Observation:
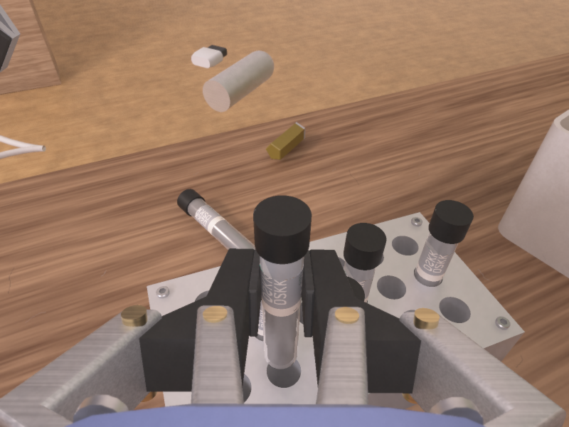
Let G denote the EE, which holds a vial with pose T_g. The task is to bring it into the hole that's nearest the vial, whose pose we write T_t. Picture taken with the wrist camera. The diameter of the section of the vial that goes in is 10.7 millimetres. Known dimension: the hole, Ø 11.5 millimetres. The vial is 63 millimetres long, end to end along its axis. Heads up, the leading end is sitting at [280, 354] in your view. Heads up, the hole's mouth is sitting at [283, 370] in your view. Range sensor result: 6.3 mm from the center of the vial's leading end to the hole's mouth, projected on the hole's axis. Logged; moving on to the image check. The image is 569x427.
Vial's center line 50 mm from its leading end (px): [281, 253]
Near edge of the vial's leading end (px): [280, 368]
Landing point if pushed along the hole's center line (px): [280, 363]

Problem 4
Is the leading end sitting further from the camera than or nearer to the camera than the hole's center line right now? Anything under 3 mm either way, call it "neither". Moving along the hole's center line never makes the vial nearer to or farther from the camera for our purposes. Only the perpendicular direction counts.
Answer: neither

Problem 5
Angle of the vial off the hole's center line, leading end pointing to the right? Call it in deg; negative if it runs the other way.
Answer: 0
